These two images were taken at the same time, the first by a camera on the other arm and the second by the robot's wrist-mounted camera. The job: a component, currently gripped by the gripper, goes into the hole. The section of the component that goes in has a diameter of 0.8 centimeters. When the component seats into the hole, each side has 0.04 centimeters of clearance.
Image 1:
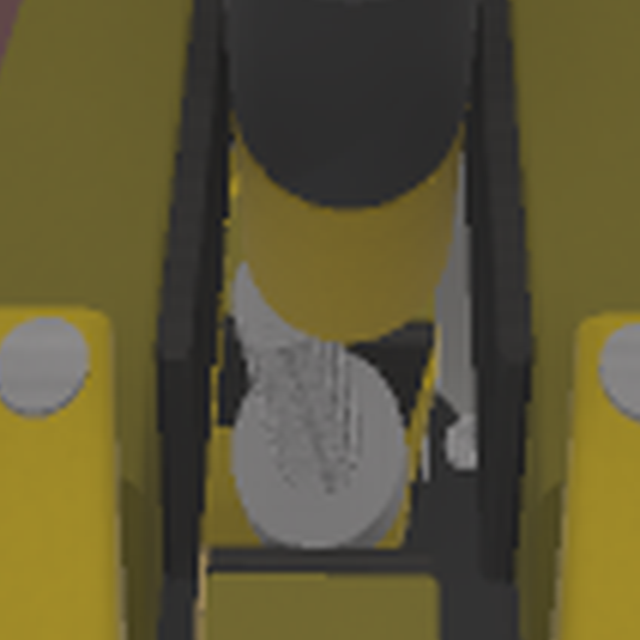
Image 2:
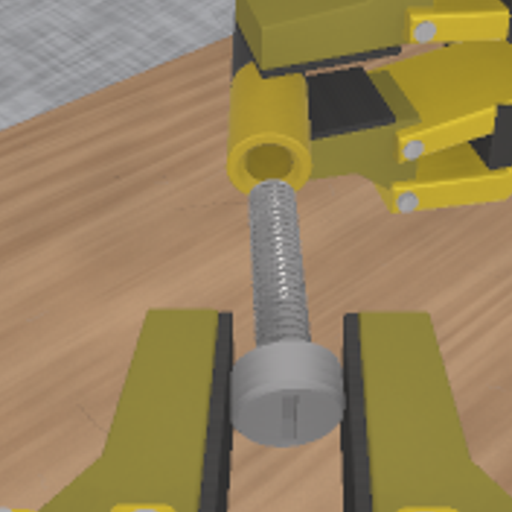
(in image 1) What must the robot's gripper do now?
Tilt the component's tail end 5 deg left and 3 deg away from the camera, pivoting on its tip. Shift the component 5.1 mm right. Then guide it straight in.

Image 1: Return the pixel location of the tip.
(279, 290)

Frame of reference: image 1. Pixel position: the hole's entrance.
(347, 224)

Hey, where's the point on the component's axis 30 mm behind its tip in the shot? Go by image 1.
(316, 437)

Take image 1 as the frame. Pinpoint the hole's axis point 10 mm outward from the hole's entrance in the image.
(346, 275)

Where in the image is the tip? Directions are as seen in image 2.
(271, 195)

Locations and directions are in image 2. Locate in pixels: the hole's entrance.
(269, 168)

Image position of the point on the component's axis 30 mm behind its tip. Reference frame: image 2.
(284, 364)

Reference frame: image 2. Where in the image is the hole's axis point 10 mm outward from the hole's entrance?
(269, 209)

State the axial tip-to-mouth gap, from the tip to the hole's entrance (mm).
12.2 mm

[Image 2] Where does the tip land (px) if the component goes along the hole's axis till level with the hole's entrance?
(271, 146)

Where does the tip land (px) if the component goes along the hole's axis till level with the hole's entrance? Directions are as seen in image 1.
(277, 229)

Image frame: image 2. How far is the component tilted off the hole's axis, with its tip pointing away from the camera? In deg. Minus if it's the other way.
-5
